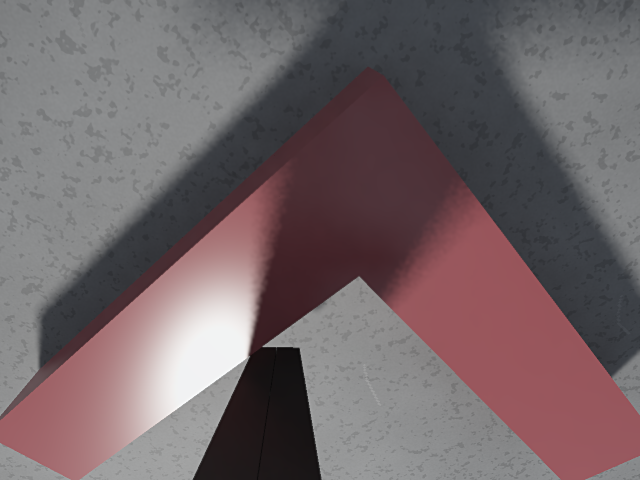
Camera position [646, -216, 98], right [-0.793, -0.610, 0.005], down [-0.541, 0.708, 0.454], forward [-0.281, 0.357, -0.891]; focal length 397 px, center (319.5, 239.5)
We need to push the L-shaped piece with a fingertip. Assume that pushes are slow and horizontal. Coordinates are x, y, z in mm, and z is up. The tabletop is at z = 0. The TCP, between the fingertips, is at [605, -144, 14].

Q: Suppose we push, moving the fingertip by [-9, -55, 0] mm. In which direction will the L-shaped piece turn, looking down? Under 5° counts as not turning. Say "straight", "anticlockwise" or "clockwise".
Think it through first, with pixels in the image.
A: The push goes from [278, 363] to [441, 241].
In the image, it goes mostly right.
The center of mass is at [336, 319]. Projected to the push's height, it's at [337, 325].
The push's line passes through the center of mass.
Pushing right, through the center of mass, slides it with almost no turn.
Answer: straight
